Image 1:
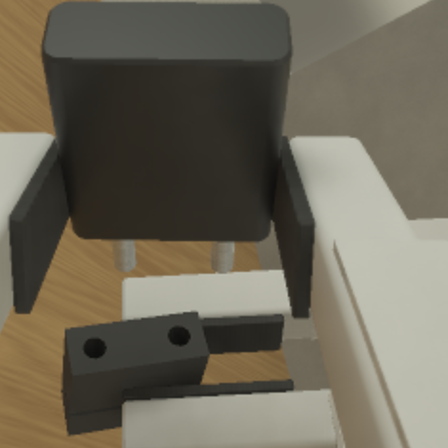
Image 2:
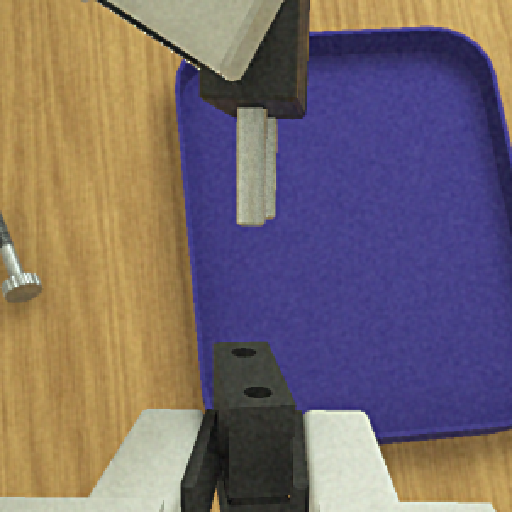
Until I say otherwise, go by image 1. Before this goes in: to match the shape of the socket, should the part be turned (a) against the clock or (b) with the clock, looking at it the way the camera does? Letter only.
a
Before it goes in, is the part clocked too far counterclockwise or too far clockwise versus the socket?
clockwise
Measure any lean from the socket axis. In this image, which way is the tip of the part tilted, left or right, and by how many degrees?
Right, 7.7 degrees
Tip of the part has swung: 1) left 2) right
2
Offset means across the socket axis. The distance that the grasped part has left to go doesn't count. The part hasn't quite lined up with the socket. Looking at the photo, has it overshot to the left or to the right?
It has overshot to the right.
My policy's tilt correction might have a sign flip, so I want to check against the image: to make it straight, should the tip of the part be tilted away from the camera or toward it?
The tip should be tilted toward the camera.
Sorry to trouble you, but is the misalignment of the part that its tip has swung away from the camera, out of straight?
Yes
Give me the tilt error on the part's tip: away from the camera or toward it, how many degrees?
Away from the camera, 2.4°
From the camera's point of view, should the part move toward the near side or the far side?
Toward the near side.
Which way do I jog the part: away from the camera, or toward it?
toward
